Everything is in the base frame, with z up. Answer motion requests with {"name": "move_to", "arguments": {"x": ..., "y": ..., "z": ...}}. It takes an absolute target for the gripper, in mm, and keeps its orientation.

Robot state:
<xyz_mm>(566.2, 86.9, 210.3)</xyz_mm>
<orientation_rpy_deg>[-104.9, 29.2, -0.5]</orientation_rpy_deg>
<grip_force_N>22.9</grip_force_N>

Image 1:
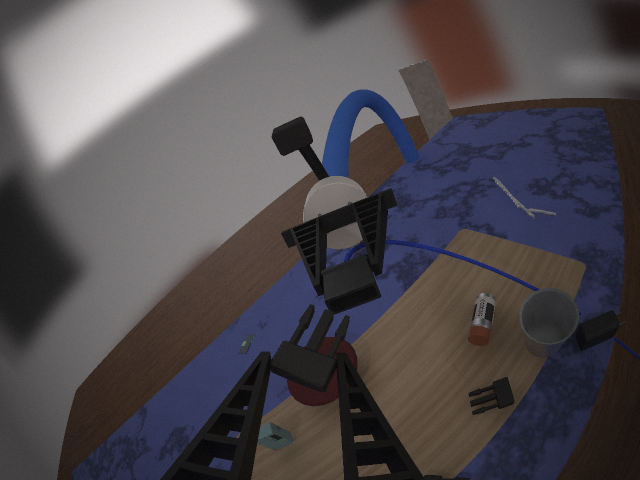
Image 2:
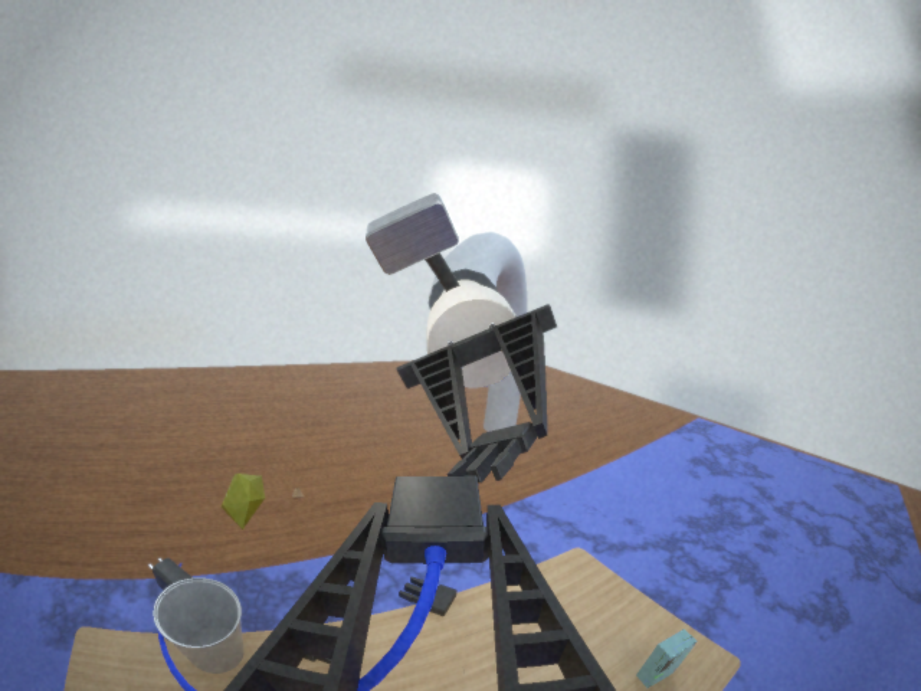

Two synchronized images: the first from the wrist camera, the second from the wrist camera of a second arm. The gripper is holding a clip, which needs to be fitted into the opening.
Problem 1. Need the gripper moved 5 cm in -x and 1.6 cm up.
{"name": "move_to", "arguments": {"x": 516.2, "y": 86.9, "z": 226.3}}
